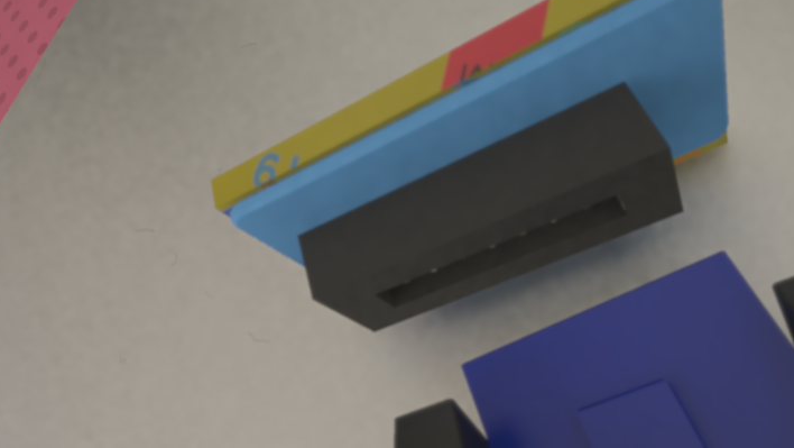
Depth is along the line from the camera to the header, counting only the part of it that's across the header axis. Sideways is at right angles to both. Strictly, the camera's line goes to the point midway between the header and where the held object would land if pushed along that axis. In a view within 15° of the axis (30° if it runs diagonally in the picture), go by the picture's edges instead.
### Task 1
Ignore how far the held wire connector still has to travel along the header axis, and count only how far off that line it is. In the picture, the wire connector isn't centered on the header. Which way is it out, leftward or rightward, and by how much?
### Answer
Rightward, 7.0 mm
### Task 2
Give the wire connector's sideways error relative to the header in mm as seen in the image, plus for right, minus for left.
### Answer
+7.0 mm
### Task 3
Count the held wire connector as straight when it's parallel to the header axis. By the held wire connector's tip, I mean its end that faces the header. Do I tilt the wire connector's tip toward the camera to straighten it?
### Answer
Yes.
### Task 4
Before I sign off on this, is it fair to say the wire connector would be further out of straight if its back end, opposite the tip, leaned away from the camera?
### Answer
No
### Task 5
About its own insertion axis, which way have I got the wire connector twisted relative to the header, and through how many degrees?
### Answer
Counterclockwise, through 8 degrees.
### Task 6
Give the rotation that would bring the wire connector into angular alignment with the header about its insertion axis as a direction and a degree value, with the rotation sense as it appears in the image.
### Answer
clockwise 8 deg
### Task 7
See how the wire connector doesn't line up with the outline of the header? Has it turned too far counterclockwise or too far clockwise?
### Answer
counterclockwise
